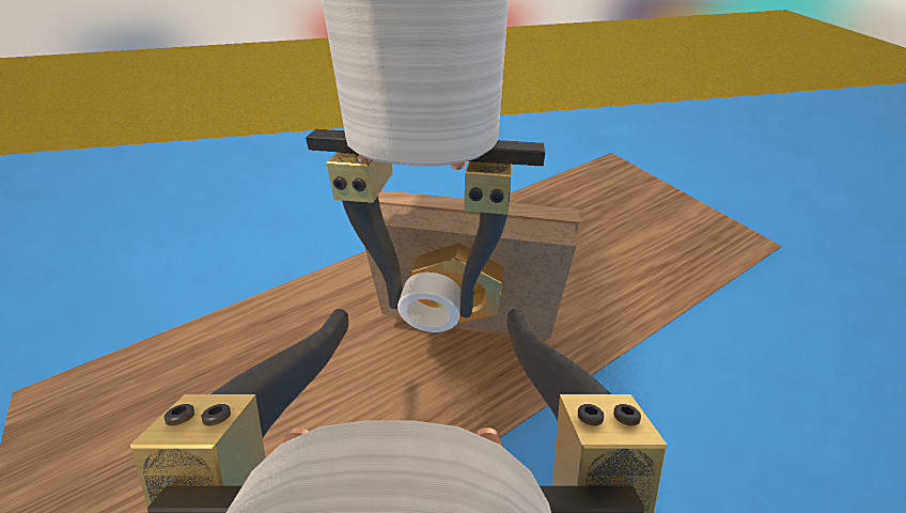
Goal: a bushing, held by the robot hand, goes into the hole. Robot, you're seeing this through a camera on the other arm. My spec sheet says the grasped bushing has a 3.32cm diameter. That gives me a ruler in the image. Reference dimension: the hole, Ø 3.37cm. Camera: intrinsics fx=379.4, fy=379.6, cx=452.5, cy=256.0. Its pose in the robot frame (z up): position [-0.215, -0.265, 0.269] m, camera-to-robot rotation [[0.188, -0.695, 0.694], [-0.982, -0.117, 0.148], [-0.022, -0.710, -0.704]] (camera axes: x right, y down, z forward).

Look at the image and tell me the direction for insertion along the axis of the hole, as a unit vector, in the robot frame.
[1.00, 0.00, 0.00]
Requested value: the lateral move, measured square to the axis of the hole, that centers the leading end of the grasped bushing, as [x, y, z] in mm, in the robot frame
[0.0, -10.2, -14.3]
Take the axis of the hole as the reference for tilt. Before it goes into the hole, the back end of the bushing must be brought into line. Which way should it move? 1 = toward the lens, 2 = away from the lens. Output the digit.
2
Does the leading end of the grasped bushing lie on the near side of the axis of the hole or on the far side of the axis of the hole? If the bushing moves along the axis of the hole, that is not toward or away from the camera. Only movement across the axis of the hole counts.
Near side
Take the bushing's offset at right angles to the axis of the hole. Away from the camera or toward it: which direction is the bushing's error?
Toward the camera.
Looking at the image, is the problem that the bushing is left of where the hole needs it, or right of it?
It's left of it.
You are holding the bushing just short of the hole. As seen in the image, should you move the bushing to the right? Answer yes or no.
Yes
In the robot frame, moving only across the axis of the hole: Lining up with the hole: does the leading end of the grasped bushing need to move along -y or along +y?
-y
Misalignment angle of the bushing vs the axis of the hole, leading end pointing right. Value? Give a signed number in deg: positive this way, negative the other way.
-1
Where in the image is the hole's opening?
[456, 294]
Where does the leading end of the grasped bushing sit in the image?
[433, 293]
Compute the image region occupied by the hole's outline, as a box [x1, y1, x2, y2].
[429, 274, 483, 311]
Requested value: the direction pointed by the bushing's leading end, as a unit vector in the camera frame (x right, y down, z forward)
[0.15, -0.66, 0.73]
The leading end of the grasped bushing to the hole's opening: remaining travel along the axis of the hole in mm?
13.5 mm
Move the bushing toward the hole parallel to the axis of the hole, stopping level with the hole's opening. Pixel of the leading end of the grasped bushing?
[438, 276]
